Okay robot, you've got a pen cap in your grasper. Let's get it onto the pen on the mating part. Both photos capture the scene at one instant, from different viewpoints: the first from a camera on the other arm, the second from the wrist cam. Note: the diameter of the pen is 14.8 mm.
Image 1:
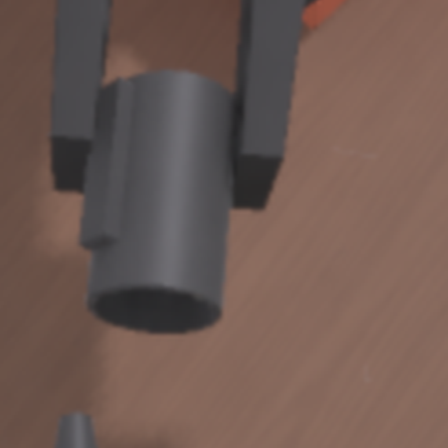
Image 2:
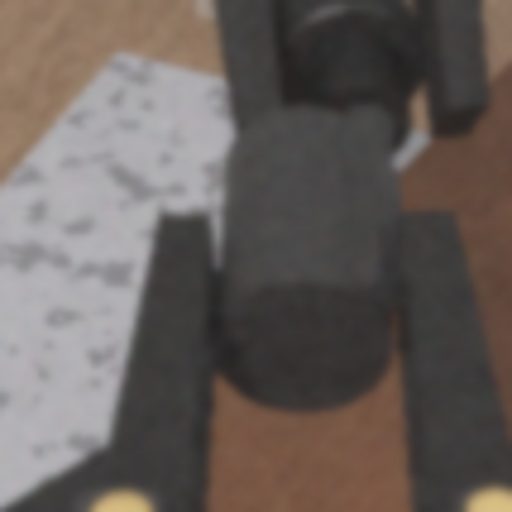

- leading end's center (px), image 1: [153, 312]
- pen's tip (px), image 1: [75, 417]
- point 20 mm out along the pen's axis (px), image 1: [73, 280]
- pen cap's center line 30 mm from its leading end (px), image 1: [172, 107]
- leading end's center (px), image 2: [302, 169]
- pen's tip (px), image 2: [374, 165]
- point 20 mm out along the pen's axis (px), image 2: [402, 268]
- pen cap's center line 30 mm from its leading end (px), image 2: [302, 350]
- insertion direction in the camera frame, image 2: [-0.12, -0.60, 0.79]
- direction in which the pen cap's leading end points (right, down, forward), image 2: [0.00, -0.60, 0.80]
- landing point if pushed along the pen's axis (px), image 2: [290, 112]
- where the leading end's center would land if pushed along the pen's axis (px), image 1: [156, 398]

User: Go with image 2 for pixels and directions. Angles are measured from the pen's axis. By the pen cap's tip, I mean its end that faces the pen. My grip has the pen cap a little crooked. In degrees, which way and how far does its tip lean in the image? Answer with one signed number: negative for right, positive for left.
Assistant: -7°

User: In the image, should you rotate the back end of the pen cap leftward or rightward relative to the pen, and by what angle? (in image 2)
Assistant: Rightward, 7°

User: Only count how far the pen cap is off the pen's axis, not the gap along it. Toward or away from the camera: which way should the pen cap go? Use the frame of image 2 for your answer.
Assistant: Away from the camera

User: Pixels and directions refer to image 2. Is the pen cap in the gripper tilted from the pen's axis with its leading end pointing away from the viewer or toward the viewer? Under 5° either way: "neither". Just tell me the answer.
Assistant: neither

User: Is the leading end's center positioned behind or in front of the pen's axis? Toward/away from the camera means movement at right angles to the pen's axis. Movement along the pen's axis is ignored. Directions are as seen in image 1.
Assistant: in front

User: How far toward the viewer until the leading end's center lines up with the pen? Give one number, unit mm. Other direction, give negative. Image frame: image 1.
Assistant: -8.9
